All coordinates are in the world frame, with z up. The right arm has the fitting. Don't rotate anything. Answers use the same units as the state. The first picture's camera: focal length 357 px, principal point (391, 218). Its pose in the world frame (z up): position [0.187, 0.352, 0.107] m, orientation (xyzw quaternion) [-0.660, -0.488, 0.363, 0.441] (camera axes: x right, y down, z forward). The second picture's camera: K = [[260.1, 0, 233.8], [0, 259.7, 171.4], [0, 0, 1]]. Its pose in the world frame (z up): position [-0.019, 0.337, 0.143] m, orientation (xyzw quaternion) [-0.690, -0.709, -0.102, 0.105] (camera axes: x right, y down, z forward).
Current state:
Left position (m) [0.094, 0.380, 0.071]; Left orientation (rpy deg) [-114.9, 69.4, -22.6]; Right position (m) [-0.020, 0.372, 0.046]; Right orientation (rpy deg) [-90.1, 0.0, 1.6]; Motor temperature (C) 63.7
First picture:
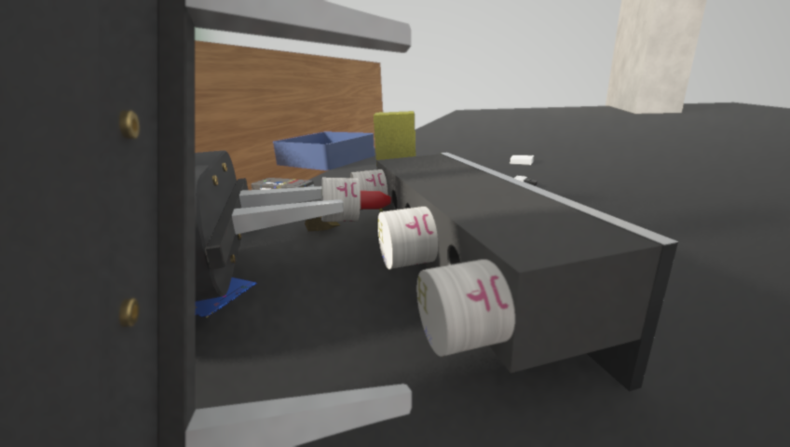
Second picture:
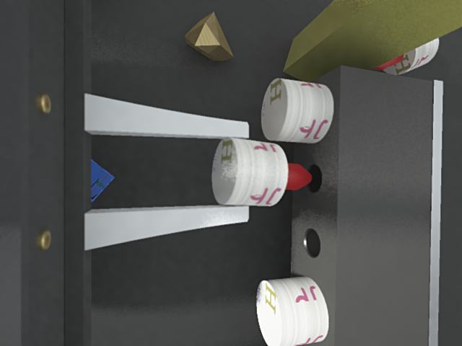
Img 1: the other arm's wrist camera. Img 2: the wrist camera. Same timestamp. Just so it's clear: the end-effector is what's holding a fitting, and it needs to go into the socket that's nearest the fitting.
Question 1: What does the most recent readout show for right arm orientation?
[-90.1, 0.0, 1.6]

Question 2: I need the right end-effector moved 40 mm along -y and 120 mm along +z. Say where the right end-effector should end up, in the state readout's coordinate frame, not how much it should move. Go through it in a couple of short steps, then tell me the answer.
Now at [-0.020, 0.372, 0.046]
Move by [0.000, -0.040, 0.120]
x: -0.020 + 0.000 = -0.020
y: 0.372 - 0.040 = 0.332
z: 0.046 + 0.120 = 0.166
Answer: [-0.020, 0.332, 0.166]
